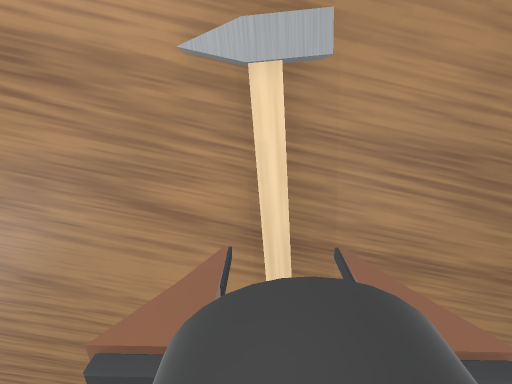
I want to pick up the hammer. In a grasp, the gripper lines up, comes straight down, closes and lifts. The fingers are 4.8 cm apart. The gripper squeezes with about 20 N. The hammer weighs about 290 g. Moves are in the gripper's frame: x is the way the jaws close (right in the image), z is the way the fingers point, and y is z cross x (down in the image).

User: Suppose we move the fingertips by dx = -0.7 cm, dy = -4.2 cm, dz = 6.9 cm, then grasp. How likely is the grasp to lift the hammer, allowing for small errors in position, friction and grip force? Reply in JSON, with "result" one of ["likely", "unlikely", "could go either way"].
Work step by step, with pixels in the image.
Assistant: Open fingertips: [230, 140] and [302, 140]
Their height above the table: 0.8 cm
Way in: clear.
The fingers overlap it by 0.9 cm from their tips.
Width at the pads: 1.9 cm
Once gripped, the pads press on it head-on.
Weight: about 290 g
Center of mass: [269, 63], 4.6 cm horizontally from the middle of where it's gripped
The pads can hold that.
Answer: {"result": "likely"}

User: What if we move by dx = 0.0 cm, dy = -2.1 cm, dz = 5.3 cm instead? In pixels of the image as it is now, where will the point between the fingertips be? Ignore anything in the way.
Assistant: [277, 176]

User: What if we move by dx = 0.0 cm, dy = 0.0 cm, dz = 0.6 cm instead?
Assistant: [282, 245]

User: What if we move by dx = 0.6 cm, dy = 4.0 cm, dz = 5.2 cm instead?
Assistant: [283, 259]

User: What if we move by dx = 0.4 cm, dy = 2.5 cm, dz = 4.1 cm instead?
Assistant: [282, 249]
